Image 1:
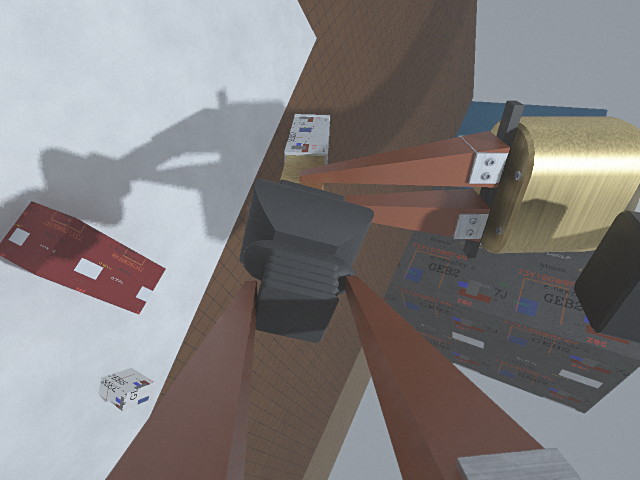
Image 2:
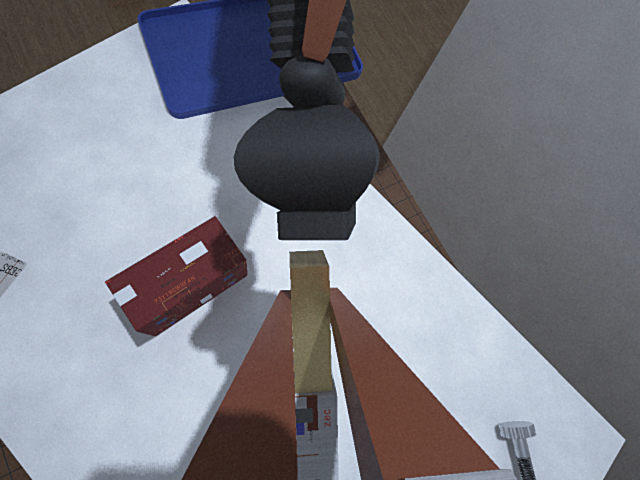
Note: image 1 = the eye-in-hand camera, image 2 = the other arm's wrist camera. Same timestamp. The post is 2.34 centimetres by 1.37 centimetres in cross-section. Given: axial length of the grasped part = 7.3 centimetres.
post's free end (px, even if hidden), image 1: (299, 203)
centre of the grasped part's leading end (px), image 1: (307, 207)
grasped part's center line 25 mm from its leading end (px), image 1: (303, 235)
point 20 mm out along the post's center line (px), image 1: (296, 224)
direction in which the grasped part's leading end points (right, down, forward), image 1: [0.04, -0.58, 0.81]
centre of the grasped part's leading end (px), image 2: (320, 230)
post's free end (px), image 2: (307, 258)
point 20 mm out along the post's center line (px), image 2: (306, 204)
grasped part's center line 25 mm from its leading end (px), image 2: (318, 158)
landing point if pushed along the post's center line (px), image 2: (321, 261)
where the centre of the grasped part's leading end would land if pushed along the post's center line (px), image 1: (308, 196)
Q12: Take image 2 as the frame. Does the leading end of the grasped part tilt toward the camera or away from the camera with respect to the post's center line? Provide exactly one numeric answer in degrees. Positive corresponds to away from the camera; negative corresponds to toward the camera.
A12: 0
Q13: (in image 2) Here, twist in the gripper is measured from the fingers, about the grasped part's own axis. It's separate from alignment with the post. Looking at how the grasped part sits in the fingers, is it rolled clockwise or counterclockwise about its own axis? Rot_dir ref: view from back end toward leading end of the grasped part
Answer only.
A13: clockwise
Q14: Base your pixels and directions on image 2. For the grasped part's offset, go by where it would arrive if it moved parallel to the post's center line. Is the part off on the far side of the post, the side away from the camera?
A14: No
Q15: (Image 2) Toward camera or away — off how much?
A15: 4.5 mm toward the camera.
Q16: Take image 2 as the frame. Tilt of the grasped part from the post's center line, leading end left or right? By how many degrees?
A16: 0°
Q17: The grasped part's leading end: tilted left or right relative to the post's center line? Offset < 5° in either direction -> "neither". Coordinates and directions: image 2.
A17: neither
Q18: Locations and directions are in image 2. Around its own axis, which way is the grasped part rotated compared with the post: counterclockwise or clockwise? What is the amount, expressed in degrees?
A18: 15° clockwise
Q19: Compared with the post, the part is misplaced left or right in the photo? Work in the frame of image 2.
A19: Right
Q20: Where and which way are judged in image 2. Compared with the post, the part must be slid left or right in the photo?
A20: Left
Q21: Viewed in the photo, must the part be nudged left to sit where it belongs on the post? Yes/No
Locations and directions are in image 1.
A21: Yes
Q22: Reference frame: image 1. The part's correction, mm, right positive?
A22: -4.2 mm
